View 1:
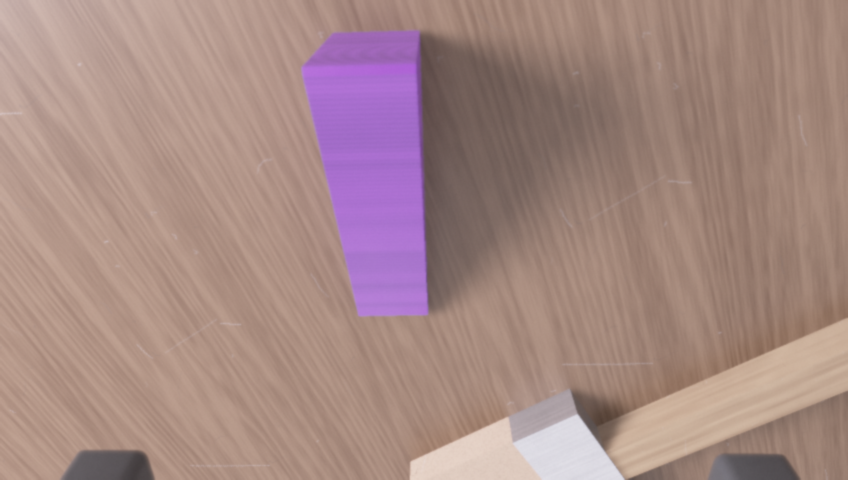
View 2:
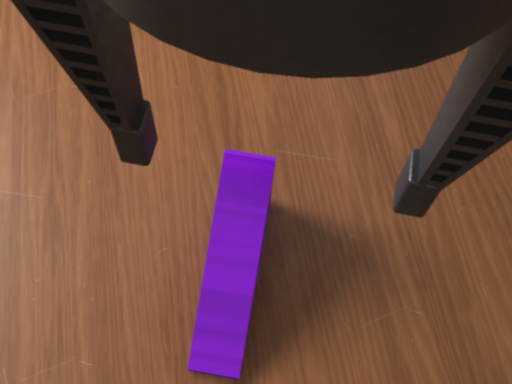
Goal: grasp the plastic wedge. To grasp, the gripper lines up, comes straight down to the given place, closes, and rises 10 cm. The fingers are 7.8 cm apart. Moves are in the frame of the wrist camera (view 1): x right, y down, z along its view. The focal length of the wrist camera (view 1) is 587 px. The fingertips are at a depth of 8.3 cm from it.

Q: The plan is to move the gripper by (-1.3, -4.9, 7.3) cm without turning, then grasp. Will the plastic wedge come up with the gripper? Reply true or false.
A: true

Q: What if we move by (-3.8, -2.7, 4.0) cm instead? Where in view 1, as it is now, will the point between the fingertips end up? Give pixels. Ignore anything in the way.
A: (248, 274)

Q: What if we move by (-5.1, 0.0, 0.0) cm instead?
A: (68, 479)
